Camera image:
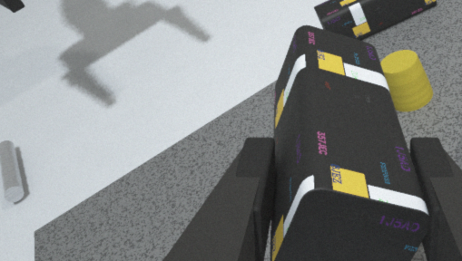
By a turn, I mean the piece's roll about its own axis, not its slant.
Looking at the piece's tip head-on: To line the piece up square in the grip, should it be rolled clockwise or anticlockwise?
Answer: Clockwise
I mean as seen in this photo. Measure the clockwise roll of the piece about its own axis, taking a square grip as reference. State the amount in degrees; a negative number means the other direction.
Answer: 19.9
